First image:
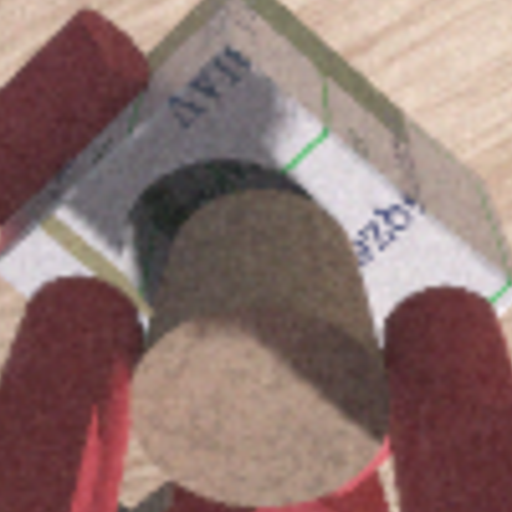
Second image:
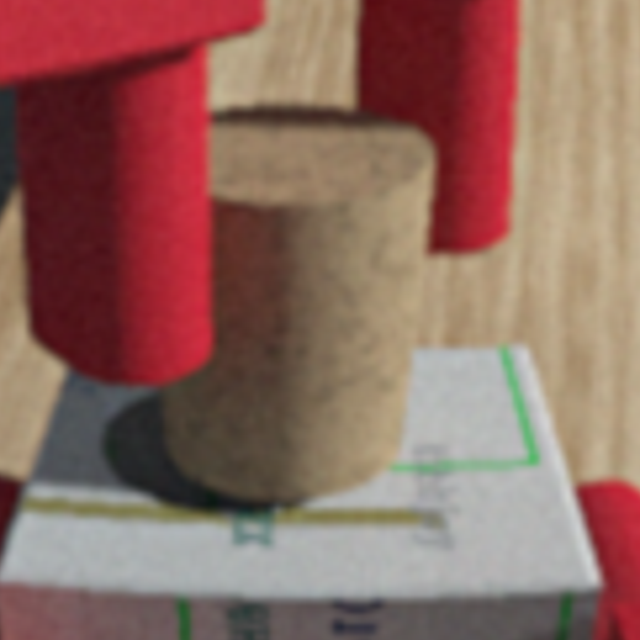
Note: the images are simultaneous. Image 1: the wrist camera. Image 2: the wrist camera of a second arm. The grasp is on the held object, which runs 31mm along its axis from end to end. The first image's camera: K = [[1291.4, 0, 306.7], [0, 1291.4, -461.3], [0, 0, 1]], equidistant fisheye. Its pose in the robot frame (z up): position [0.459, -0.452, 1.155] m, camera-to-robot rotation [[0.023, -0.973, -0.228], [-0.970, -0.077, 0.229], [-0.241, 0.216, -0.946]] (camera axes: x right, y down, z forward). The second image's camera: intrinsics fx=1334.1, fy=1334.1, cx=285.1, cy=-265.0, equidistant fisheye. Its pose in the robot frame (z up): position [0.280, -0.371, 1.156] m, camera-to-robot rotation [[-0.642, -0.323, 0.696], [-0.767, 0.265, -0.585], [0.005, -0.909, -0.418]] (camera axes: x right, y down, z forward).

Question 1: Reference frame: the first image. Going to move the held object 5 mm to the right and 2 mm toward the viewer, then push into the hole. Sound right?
No. That move goes the wrong way. Move the held object 5 mm to the left and 2 mm toward the viewer. Then guide it straight in.
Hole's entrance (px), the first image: (227, 251)
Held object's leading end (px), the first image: (263, 270)
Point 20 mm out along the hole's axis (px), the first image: (220, 334)
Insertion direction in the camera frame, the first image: [-0.02, 0.06, 1.00]
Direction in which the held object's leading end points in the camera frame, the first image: [-0.02, 0.06, 1.00]
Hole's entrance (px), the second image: (232, 441)
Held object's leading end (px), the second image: (284, 436)
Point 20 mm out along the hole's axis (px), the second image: (231, 264)
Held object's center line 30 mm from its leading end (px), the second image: (287, 161)
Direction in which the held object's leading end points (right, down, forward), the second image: [-0.01, 1.00, 0.05]
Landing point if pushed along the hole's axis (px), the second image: (284, 437)
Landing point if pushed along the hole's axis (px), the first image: (263, 270)

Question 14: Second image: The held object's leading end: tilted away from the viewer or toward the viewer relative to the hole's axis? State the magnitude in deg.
0°

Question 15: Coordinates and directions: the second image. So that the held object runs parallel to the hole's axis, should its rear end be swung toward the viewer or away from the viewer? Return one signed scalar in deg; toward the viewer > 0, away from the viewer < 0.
0

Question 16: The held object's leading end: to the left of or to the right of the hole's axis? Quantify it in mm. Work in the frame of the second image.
Right, 5 mm

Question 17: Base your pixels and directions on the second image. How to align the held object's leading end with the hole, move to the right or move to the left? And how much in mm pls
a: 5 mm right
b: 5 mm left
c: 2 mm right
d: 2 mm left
b
